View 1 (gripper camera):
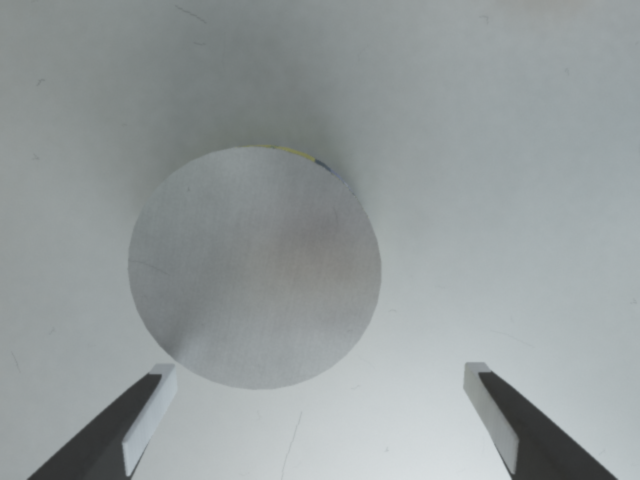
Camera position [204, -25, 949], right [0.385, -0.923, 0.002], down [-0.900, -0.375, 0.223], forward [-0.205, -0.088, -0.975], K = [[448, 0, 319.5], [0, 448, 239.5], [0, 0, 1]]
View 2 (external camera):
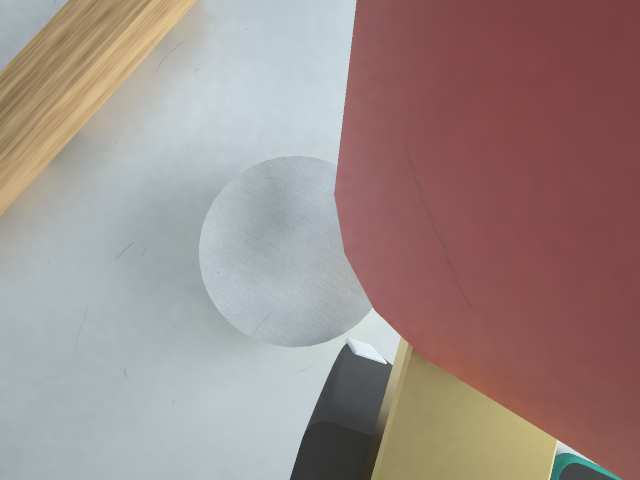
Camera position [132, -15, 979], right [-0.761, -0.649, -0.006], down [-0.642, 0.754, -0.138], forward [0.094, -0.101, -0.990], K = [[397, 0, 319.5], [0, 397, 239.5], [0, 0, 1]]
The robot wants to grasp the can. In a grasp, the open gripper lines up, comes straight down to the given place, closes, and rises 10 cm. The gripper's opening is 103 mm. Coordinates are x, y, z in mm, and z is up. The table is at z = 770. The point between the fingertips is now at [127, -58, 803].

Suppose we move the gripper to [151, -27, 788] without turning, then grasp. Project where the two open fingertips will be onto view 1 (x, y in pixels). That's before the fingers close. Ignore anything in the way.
[131, 274] and [406, 272]

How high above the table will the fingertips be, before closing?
18 mm

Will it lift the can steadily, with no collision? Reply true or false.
true

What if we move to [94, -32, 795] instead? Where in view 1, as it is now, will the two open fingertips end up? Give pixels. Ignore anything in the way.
[93, 415] and [359, 413]

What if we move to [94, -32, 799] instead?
[86, 421] and [359, 419]

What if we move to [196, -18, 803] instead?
[127, 152] and [449, 150]

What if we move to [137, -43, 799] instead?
[150, 335] and [436, 334]

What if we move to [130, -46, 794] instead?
[157, 347] and [432, 346]
